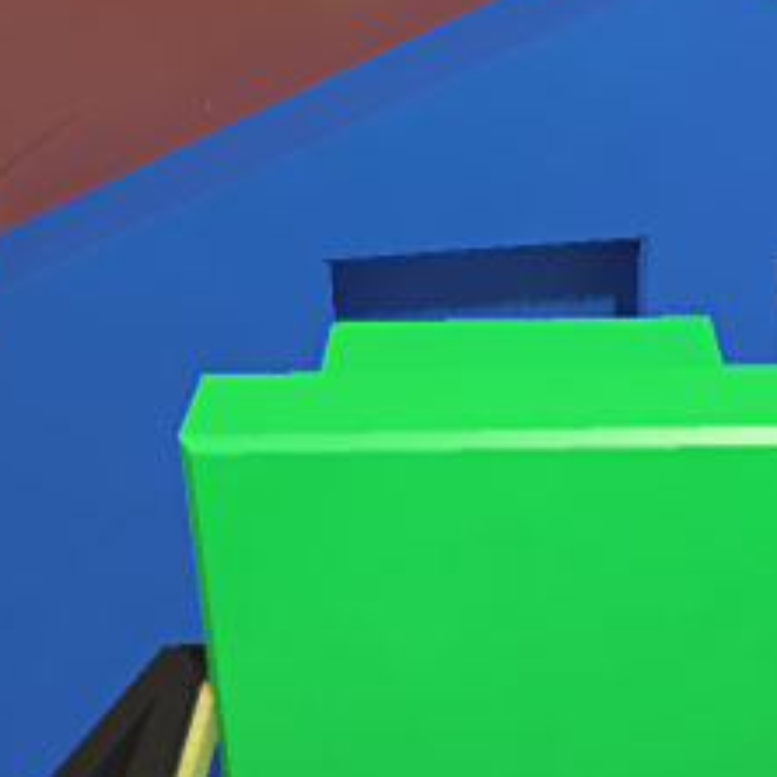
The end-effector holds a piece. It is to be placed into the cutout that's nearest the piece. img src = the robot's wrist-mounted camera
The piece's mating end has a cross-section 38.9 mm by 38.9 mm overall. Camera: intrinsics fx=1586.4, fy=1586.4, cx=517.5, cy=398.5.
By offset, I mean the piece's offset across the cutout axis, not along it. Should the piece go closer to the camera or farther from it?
Farther

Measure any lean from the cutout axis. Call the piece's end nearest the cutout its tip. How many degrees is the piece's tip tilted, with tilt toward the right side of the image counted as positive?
7.2°

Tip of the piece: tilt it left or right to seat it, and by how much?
Left by 7.2°

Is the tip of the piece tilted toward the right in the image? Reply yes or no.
yes

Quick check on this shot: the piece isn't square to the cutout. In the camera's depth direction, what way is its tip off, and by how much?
Away from the camera, 4.3°

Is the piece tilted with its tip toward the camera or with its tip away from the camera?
It's tilted 4.3° with its tip away from the camera.
